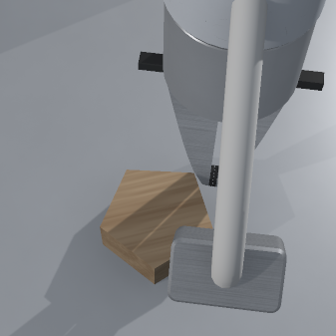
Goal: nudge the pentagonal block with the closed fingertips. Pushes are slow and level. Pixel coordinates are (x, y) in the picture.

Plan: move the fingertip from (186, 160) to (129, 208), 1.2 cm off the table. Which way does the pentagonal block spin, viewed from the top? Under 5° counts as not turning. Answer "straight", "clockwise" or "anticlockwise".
anticlockwise
